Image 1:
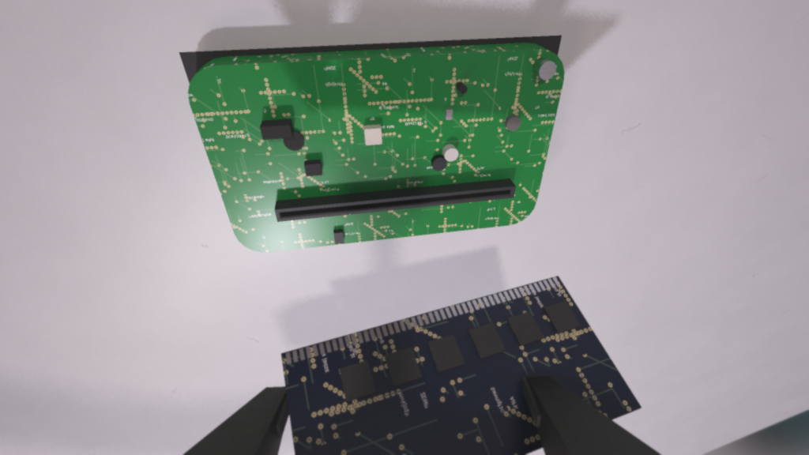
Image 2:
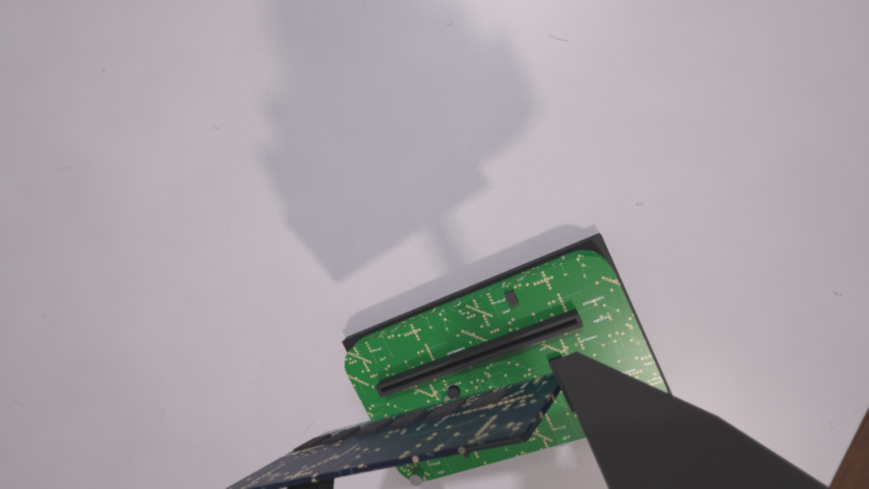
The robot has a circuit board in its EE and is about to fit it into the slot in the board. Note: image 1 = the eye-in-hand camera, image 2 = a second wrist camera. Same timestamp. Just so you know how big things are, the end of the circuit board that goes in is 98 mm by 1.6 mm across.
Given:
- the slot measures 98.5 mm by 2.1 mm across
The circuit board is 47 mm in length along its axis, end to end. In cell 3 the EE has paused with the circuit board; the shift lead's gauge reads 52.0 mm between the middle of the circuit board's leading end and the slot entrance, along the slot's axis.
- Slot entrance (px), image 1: (400, 203)
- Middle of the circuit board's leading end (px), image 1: (431, 311)
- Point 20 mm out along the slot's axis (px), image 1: (408, 231)
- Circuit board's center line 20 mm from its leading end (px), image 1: (454, 369)
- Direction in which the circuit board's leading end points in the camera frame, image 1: [-0.31, -0.77, 0.56]
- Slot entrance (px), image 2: (471, 359)
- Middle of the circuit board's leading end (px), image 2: (430, 407)
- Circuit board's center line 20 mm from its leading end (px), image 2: (398, 430)
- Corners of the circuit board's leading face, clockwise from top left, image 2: (331, 430), (561, 370), (563, 376), (332, 434)
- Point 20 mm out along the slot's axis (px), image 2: (464, 381)
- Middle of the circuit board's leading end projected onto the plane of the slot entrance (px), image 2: (457, 341)
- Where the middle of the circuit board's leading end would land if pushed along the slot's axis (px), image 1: (406, 222)
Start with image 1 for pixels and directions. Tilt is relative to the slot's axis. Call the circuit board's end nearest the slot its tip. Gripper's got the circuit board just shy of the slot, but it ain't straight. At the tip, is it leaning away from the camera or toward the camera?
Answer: Toward
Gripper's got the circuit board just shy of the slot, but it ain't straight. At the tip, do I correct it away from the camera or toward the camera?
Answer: Away
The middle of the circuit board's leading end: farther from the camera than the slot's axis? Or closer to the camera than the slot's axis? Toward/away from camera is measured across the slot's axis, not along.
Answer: Farther
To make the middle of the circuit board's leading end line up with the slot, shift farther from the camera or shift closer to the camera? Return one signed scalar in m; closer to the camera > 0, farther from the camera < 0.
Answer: 0.0104
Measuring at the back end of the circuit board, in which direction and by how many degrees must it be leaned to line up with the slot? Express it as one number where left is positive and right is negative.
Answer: +5.0°
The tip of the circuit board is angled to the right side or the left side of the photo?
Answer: It is angled to the left side.
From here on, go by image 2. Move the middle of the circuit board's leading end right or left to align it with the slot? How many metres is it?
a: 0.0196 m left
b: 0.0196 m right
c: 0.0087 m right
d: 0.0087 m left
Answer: c
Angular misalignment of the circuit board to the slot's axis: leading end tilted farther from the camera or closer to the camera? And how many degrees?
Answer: 6.2 degrees farther
